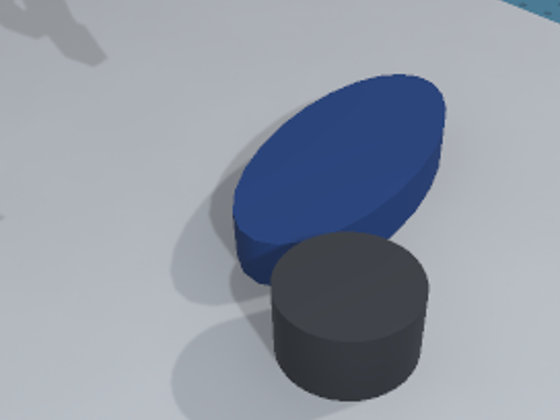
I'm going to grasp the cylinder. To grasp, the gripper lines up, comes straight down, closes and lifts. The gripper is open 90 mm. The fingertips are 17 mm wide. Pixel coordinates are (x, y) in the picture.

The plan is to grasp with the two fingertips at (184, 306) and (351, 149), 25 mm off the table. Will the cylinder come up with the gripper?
No.
